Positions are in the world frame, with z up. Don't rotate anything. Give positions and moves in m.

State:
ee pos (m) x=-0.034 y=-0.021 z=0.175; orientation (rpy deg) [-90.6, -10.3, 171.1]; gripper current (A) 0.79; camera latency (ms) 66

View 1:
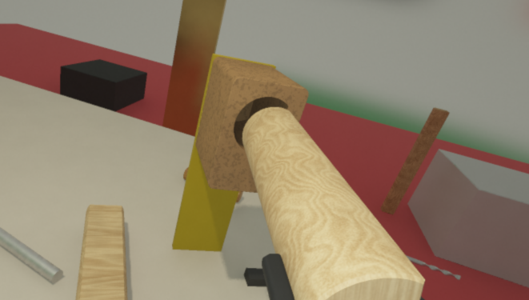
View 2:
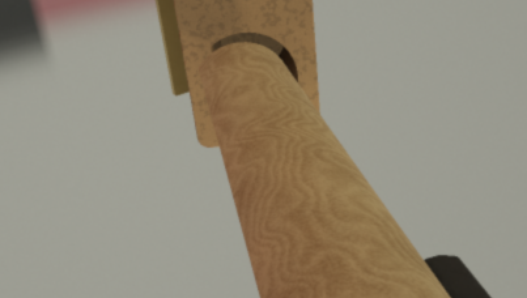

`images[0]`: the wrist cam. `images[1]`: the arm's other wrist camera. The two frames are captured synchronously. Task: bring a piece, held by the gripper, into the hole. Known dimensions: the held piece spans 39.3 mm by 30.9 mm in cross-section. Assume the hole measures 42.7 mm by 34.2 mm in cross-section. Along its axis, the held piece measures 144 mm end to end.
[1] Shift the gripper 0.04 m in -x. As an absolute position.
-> x=-0.074 y=-0.021 z=0.175
